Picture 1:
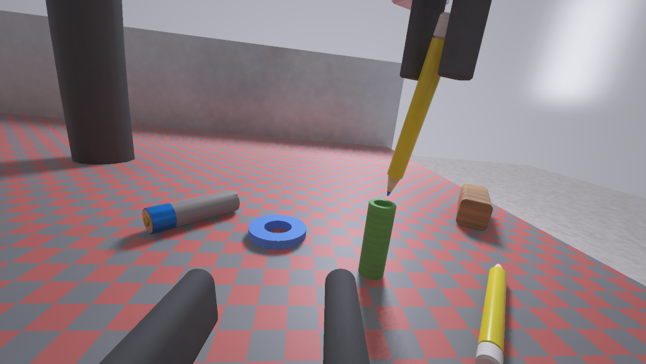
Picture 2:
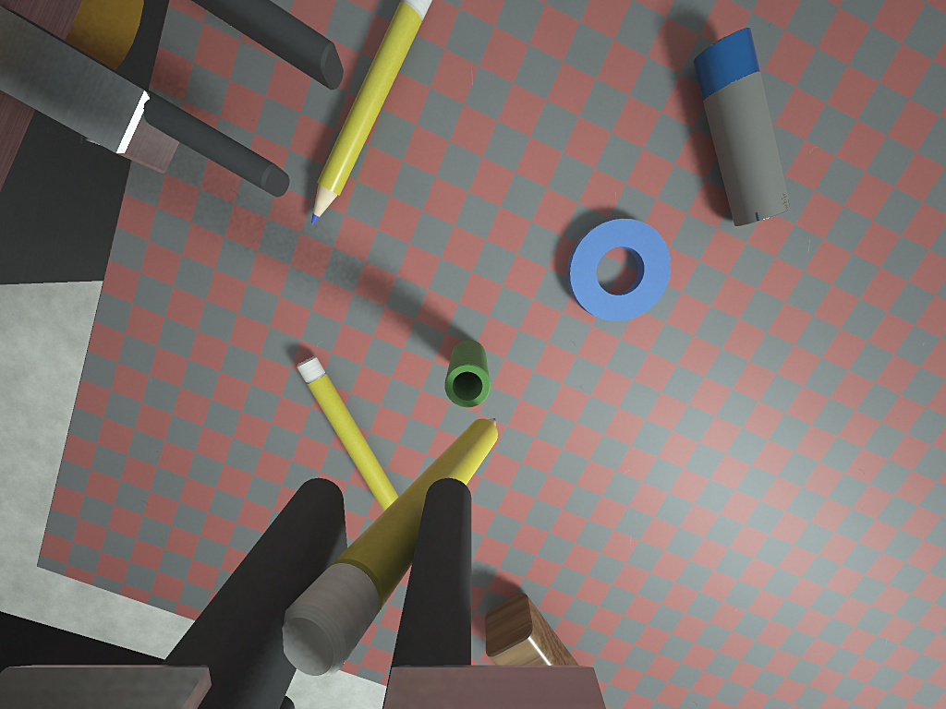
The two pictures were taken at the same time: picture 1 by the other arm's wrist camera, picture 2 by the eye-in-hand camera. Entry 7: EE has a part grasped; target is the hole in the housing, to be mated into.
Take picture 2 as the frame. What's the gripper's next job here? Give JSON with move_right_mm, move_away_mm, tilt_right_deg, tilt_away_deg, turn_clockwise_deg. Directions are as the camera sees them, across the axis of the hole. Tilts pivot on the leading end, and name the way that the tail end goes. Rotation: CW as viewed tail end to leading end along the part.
{"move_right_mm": -8.6, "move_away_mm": -12.5, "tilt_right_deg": 16, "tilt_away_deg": 6, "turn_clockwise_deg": 0}
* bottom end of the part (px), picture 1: (387, 195)
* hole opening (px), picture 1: (382, 203)
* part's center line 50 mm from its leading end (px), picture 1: (415, 118)
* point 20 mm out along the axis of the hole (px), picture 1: (388, 169)
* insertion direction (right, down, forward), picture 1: [-0.10, 0.95, 0.30]
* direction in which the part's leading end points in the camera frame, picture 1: [-0.16, 0.81, 0.56]
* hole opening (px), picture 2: (467, 386)
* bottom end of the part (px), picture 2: (494, 419)
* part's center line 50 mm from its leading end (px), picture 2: (443, 480)
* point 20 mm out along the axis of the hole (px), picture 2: (466, 406)
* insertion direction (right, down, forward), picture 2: [0.00, -0.22, 0.98]
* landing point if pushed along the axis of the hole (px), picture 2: (494, 419)
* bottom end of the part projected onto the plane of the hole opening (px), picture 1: (387, 196)
